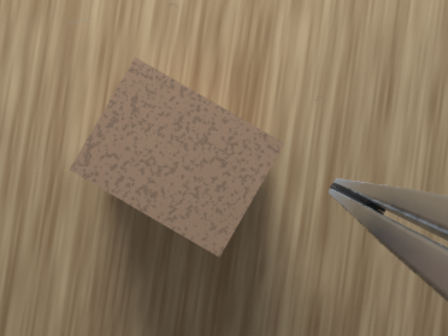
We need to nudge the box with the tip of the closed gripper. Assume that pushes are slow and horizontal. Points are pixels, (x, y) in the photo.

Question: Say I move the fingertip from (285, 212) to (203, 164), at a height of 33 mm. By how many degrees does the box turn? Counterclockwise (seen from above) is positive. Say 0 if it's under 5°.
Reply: 0

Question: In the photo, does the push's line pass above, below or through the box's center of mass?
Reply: Through it
